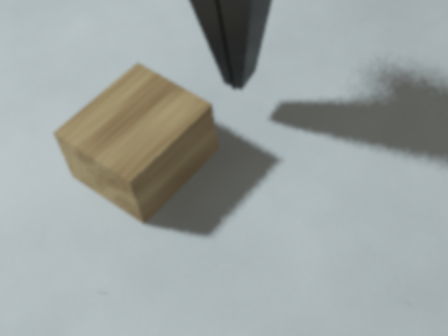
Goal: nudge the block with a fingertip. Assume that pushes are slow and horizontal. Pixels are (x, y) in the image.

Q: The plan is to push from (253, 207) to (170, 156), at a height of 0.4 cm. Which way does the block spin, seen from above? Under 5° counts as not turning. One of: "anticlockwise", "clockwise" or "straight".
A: anticlockwise
